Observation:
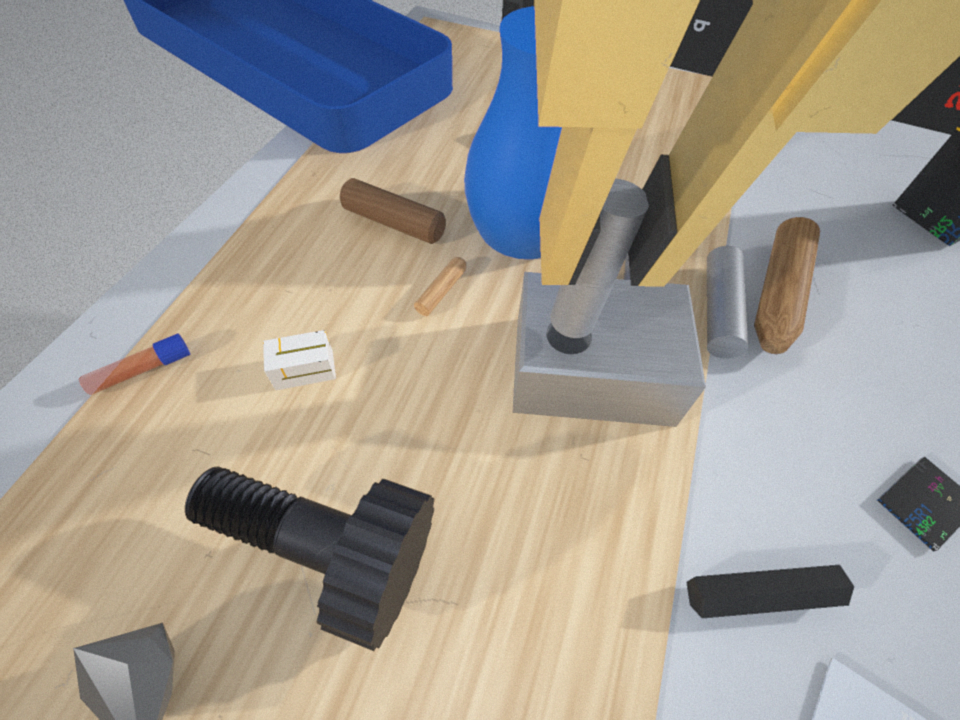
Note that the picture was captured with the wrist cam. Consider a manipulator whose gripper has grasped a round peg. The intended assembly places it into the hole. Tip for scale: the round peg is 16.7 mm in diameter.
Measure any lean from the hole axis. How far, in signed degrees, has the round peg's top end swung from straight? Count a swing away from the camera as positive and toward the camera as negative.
+1.9°
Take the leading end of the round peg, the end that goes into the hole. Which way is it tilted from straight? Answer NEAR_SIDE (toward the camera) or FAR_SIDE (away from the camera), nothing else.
NEAR_SIDE
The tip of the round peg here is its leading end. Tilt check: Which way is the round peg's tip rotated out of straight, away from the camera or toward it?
The tip is rotated 1.9° toward the camera.
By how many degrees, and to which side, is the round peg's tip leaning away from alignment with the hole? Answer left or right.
3.9 degrees, left
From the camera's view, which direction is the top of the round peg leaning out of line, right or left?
Right
